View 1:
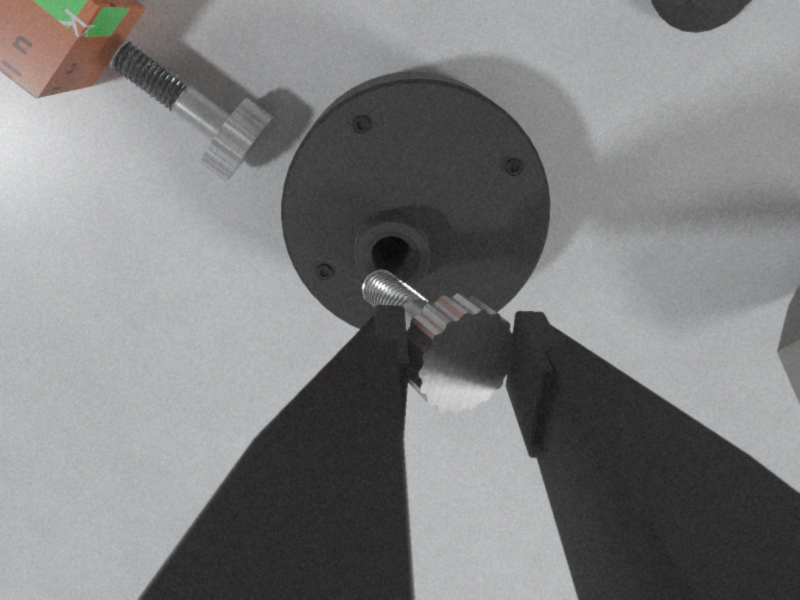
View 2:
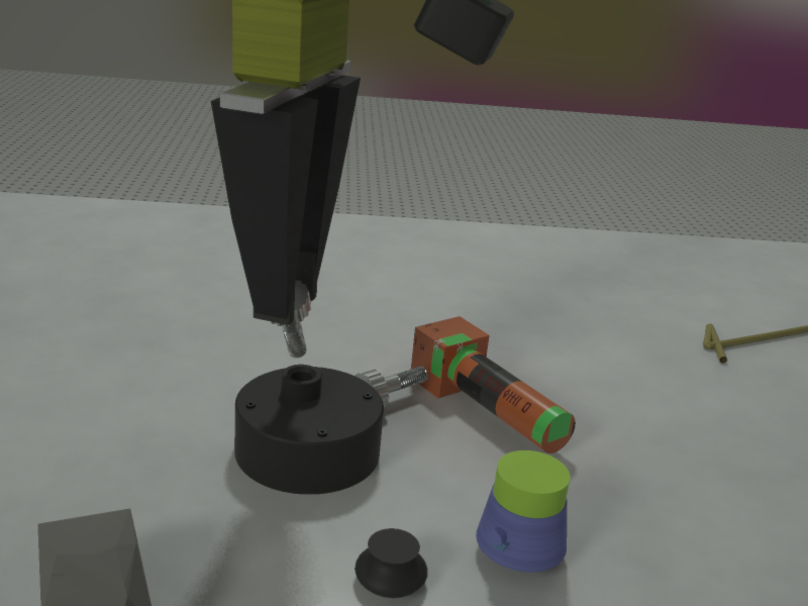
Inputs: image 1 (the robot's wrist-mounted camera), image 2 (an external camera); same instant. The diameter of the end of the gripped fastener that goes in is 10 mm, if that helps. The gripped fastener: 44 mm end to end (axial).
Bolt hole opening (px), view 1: (391, 258)
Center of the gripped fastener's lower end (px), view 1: (378, 286)
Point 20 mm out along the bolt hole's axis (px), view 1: (392, 284)
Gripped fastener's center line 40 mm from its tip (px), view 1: (458, 353)
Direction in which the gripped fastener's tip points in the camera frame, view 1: [-0.46, -0.36, 0.81]
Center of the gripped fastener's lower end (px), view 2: (297, 351)
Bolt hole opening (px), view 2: (301, 373)
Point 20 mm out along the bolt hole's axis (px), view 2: (303, 340)
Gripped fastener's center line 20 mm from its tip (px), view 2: (292, 327)
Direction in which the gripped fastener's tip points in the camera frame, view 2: [0.05, 0.65, 0.76]
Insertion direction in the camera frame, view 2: [-0.09, 0.90, 0.42]
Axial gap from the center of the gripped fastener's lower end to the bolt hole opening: 11 mm
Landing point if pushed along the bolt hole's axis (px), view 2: (296, 369)
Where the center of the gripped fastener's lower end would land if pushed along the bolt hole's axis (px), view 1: (378, 272)
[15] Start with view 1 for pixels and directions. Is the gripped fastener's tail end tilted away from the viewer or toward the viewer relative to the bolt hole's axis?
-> Away
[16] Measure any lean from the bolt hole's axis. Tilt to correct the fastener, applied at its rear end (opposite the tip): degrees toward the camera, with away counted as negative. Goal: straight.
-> 2.4°
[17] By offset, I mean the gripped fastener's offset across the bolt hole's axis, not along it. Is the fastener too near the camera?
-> No
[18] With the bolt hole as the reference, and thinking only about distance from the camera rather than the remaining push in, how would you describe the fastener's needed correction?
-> Closer to the camera
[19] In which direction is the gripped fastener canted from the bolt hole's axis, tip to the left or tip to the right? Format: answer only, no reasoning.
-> Left
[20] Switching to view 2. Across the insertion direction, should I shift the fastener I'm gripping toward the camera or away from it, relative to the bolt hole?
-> I should shift it toward the camera.
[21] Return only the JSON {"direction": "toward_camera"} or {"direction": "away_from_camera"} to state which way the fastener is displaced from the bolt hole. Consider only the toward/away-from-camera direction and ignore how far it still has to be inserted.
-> {"direction": "away_from_camera"}
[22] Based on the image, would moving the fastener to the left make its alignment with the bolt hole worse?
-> Yes
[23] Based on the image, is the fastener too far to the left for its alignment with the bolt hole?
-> Yes
